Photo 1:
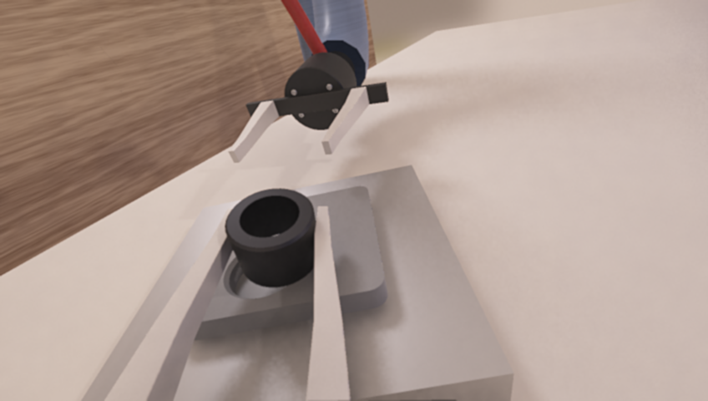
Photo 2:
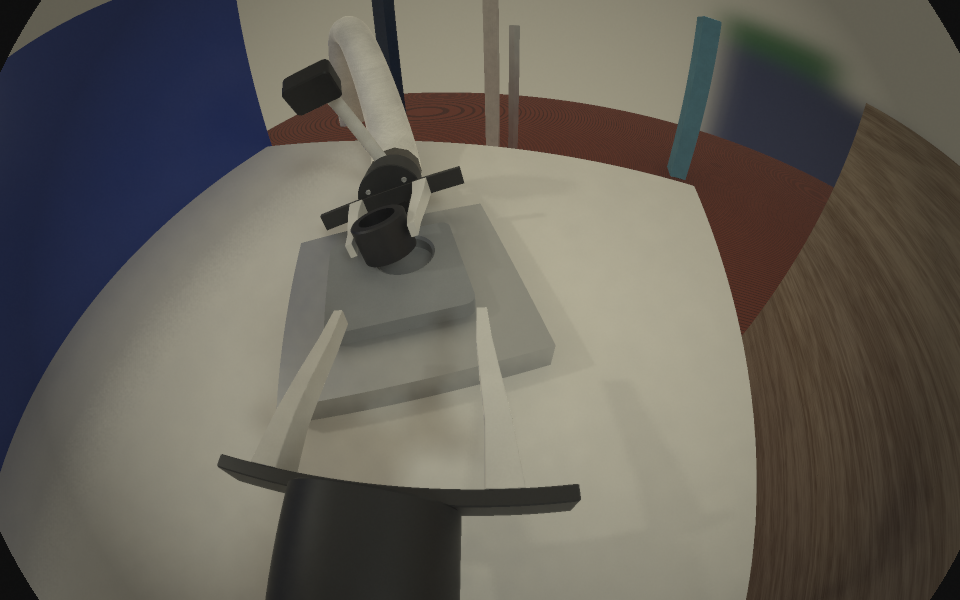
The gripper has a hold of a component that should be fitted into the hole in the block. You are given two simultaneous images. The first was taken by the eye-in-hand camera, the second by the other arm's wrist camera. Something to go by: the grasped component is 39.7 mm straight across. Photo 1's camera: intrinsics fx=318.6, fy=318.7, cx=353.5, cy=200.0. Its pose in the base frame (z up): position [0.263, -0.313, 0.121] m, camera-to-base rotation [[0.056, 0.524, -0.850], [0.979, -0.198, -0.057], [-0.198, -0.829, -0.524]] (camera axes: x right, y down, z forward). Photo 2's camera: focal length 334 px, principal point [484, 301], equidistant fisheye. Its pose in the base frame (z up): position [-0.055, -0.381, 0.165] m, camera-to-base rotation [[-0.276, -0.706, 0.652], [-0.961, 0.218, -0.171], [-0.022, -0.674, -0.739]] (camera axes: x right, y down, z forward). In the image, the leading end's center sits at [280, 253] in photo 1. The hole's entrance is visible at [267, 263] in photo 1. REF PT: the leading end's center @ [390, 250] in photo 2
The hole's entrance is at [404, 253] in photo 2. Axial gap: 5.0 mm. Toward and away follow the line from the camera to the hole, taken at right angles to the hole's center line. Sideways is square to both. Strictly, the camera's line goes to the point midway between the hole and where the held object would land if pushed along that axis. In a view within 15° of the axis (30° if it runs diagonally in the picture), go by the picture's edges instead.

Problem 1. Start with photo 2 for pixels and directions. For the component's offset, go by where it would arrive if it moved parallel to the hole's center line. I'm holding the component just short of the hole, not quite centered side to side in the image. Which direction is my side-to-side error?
Leftward.

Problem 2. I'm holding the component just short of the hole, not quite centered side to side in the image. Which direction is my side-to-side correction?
Rightward.

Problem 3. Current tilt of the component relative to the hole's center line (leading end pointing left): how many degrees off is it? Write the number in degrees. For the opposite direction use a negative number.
-8

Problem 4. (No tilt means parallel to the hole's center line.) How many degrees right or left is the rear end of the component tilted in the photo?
8° left.

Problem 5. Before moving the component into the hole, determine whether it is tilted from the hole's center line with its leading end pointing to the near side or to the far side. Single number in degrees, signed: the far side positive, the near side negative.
-11

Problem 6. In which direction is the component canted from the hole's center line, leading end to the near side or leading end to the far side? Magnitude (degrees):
11 degrees to the near side
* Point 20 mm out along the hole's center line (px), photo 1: [253, 233]
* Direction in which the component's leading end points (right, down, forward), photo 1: [0.03, 0.74, 0.67]
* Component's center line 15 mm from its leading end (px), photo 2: [382, 232]
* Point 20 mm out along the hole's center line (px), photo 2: [398, 231]
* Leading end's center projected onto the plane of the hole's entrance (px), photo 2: [391, 256]
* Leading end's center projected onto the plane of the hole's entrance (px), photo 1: [284, 260]

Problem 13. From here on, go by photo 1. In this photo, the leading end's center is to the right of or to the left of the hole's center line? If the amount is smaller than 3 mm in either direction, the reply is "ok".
Right

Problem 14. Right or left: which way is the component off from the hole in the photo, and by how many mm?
Right, 8.2 mm
